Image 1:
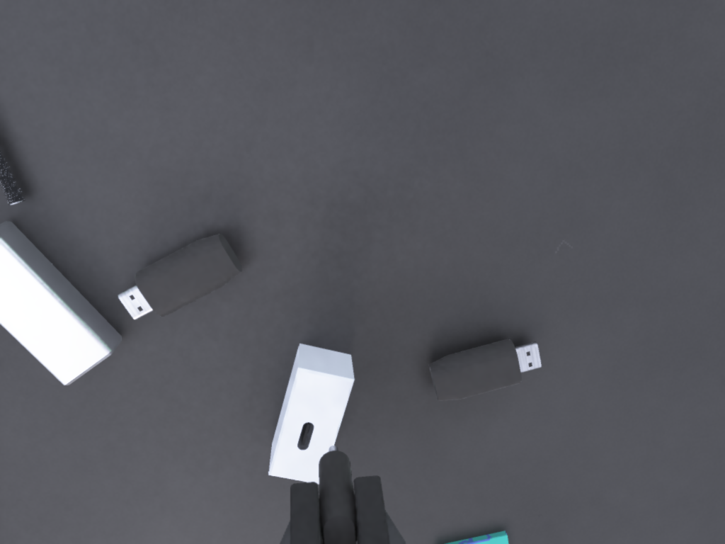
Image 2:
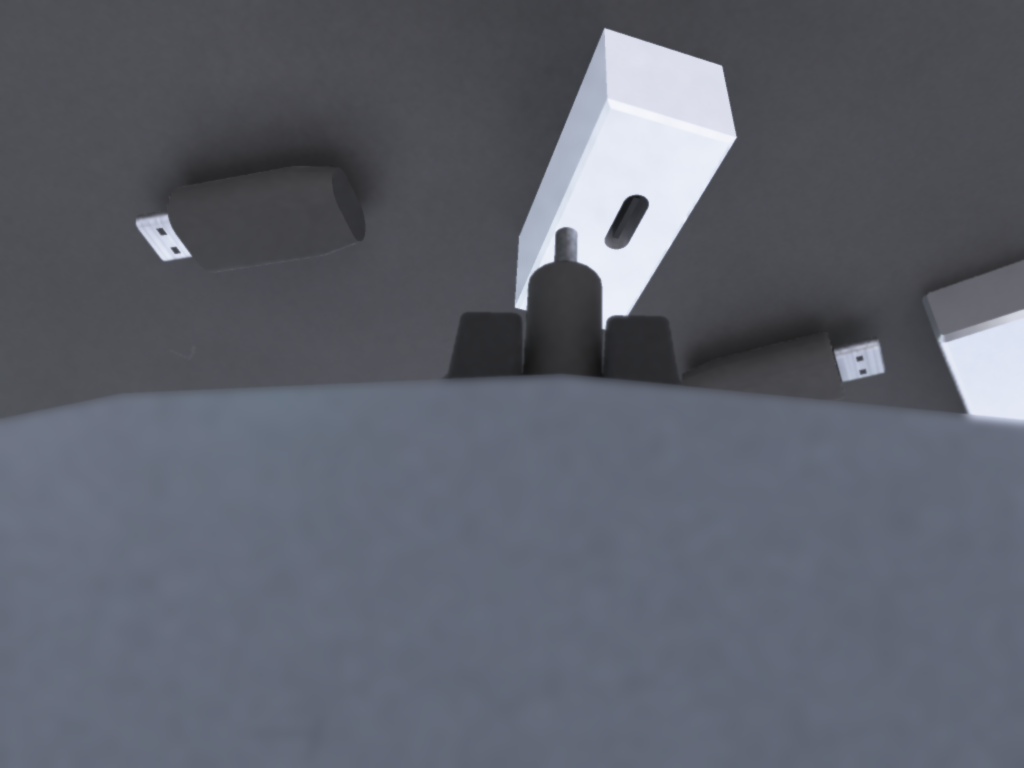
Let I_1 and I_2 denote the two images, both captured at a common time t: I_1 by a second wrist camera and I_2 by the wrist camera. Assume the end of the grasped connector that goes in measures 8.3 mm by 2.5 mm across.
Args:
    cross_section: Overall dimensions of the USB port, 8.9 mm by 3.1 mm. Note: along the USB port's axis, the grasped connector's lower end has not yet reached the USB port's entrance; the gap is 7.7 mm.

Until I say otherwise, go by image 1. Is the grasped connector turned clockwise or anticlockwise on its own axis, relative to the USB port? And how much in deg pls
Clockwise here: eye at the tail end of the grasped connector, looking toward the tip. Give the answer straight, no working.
anticlockwise, 18°

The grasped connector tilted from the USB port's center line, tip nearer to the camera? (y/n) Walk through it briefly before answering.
If it were straight, the grasped connector would be seen about 36° from end-on
It's seen about 30° from end-on
Its tail end leans 36 - 30 = 6° nearer to the camera, so its tip points further from the camera
Answer: no

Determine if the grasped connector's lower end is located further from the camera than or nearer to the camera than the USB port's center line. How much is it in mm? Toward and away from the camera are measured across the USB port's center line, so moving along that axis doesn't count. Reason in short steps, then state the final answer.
Image 1: tip at (334, 459), USB port at (305, 436)
Image 2: tip at (566, 250), USB port at (626, 222)
Let g be the gap along the axis, d the offset away from image 1's camera, and s the offset to the right in image 1
s ≈ 7.4 mm
In image 1 it looks 5.8 mm out along the axis: 0.56 g + 0.83 d - 0.03 s = 5.8
In image 2 it looks 2.5 mm out along the axis: 0.65 g - 0.75 d - 0.13 s = 2.5
Solving: g = 7.7 mm, d = 2.1 mm
Answer: further, 2.1 mm
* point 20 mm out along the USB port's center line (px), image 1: (304, 485)
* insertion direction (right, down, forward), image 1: [-0.08, -0.32, 0.95]
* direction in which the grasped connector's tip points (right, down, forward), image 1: [-0.09, -0.22, 0.97]
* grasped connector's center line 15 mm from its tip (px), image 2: (562, 360)
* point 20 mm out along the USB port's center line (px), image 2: (633, 347)
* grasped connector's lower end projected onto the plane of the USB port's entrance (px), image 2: (566, 206)
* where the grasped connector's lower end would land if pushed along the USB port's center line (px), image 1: (333, 441)

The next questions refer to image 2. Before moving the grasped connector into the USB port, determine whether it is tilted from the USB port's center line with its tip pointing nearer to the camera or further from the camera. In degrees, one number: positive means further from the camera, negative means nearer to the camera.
-6

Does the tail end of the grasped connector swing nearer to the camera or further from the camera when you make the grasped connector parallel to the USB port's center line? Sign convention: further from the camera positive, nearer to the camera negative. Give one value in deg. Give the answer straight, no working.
-6

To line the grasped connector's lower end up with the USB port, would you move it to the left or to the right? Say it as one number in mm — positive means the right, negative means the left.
+7.1
